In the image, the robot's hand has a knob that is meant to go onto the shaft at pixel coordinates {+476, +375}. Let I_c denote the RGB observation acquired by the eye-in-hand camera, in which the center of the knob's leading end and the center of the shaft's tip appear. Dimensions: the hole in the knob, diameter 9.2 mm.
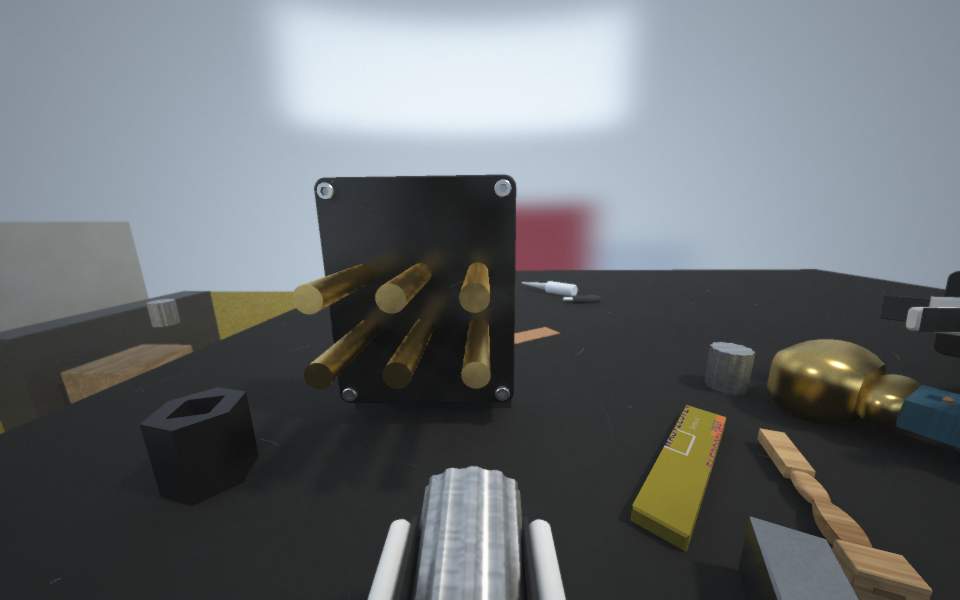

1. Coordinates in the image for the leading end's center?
(472, 490)
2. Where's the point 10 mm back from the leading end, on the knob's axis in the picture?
(470, 545)
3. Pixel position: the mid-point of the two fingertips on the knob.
(470, 535)
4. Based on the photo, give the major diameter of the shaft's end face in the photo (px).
29
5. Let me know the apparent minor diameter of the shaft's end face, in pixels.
27
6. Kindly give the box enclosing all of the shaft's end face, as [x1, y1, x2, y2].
[461, 361, 490, 388]
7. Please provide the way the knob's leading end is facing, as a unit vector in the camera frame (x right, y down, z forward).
[0.03, -0.59, 0.81]
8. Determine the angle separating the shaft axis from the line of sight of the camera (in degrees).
26.6
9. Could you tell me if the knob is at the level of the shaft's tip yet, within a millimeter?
No
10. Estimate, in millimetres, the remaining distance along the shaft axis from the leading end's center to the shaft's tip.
33 mm
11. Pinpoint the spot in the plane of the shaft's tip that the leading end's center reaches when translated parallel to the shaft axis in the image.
(476, 406)
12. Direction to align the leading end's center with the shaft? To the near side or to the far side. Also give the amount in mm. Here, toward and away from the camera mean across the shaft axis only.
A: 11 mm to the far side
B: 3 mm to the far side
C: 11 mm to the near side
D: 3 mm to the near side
C
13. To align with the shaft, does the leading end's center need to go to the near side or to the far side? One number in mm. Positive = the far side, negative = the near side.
-11
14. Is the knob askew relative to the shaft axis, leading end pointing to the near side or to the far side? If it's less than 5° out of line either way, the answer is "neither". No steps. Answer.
Near side
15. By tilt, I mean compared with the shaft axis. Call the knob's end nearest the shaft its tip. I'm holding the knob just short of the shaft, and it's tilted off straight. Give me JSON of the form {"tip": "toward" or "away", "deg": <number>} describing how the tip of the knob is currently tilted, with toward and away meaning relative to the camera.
{"tip": "toward", "deg": 22.4}
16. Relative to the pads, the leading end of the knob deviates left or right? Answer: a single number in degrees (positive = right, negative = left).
1.1
